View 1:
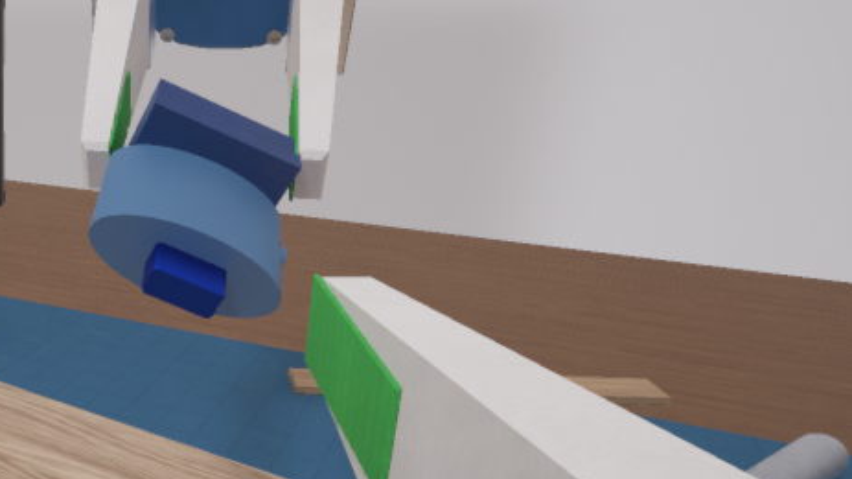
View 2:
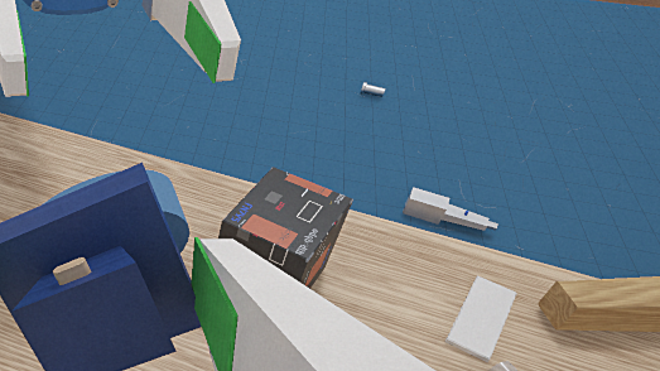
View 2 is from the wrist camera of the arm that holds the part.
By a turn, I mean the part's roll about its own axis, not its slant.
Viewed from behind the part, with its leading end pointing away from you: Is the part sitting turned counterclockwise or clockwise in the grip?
counterclockwise
